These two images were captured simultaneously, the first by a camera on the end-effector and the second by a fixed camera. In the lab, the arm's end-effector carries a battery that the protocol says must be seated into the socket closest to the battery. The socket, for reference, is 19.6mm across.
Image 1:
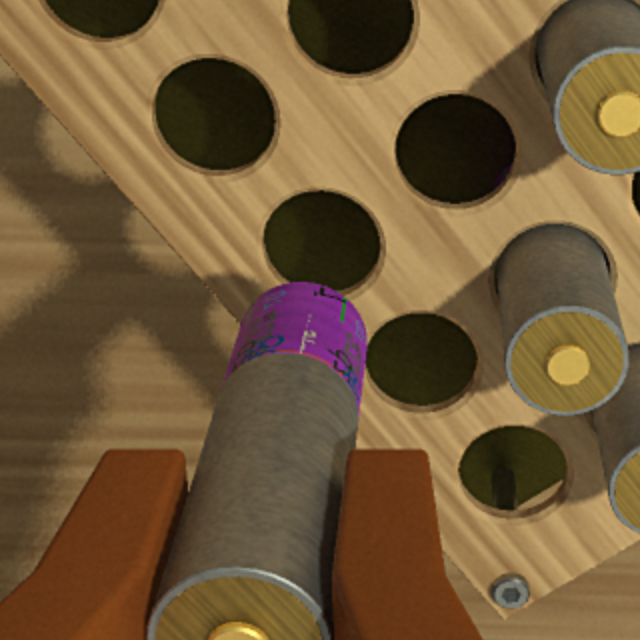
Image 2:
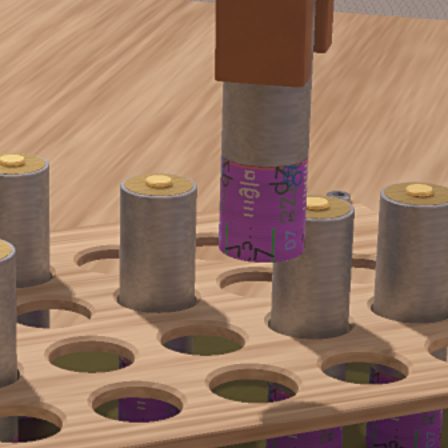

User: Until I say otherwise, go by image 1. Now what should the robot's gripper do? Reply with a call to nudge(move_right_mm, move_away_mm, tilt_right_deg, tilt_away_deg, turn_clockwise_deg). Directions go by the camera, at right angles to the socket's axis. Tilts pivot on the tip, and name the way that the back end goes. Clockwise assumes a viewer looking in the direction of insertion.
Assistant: nudge(-0.3, -0.5, 0, 0, 0)
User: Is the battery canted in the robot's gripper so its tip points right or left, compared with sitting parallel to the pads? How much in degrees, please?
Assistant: 0°
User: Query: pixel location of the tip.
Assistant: (303, 338)
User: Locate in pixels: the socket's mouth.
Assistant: (320, 248)
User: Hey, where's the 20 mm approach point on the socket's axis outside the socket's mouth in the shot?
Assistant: (309, 301)
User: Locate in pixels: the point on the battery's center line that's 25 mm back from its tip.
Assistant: (284, 430)
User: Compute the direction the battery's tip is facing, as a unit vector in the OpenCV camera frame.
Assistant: [0.00, -0.40, 0.92]
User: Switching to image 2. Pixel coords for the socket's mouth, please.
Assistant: (253, 382)
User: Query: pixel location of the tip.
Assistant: (261, 249)
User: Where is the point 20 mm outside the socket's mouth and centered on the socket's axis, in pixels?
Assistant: (256, 297)
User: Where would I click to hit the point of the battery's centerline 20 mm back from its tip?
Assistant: (264, 159)
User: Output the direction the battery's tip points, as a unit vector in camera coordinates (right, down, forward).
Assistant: [-0.01, 0.93, 0.36]
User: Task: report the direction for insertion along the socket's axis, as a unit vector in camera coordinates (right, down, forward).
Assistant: [-0.01, 0.93, 0.36]
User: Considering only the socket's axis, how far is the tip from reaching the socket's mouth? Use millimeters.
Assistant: 31.1 mm
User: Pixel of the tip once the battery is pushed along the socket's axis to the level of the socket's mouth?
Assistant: (256, 382)
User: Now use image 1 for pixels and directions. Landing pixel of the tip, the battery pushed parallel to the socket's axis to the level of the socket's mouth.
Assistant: (322, 250)
